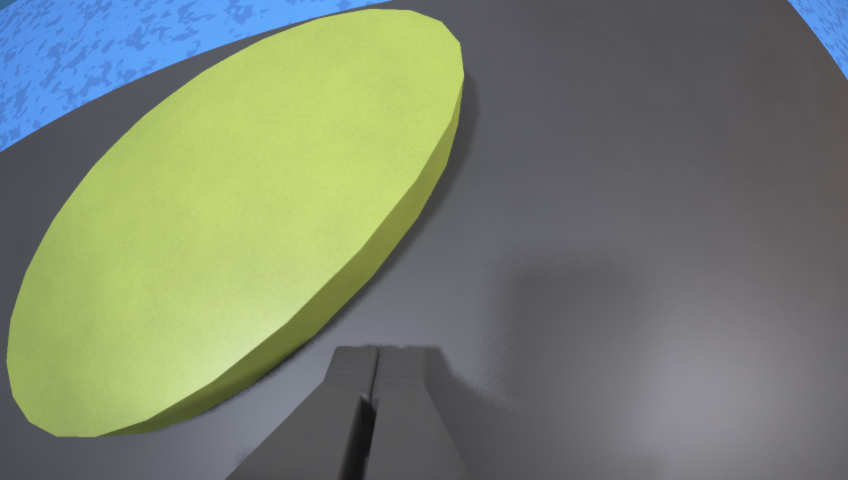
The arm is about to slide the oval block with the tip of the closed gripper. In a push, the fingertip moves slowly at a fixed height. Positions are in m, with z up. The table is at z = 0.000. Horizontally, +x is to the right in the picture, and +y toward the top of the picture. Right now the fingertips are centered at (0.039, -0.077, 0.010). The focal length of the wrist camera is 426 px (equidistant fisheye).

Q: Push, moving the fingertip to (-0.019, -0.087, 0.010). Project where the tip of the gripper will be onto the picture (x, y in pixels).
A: (169, 396)

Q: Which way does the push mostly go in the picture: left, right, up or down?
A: left

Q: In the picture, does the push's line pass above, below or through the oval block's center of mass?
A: Below it

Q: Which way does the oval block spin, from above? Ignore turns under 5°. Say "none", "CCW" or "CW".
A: CW

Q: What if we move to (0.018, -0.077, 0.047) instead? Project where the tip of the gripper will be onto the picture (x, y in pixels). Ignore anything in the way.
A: (234, 364)

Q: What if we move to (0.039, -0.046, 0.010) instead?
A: (383, 253)
